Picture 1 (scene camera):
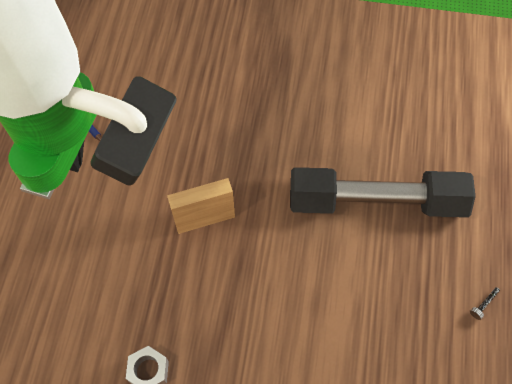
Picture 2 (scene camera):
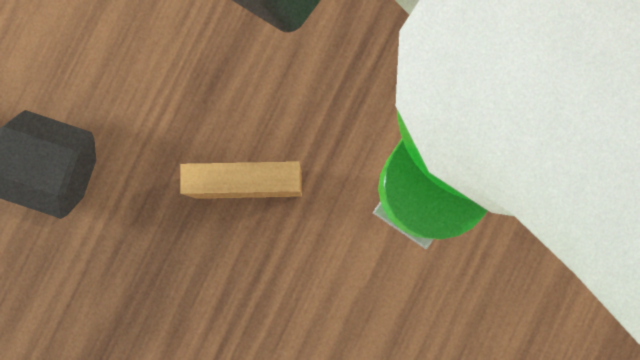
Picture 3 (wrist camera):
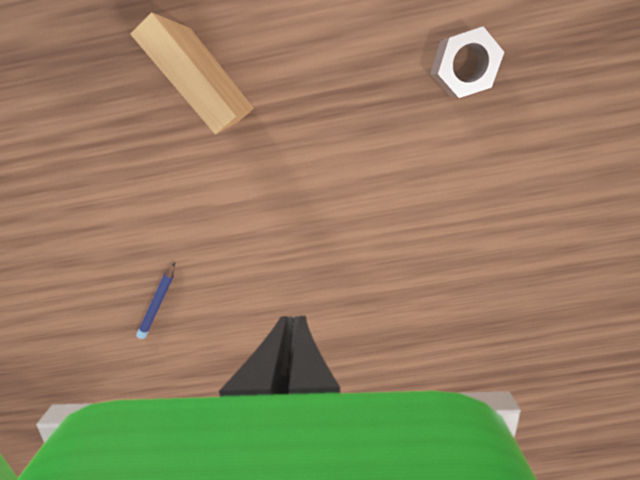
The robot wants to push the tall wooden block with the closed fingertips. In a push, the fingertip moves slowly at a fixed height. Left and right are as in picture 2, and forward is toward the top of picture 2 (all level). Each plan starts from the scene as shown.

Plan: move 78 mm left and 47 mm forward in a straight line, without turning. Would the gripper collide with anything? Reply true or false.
false

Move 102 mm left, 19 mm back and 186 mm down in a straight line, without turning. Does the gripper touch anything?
Yes

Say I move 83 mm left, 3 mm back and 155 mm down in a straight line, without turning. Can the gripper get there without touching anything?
No.

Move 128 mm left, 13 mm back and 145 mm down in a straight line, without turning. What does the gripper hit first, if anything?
The tall wooden block

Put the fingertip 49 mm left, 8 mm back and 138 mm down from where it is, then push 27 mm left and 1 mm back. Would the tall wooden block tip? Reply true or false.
false
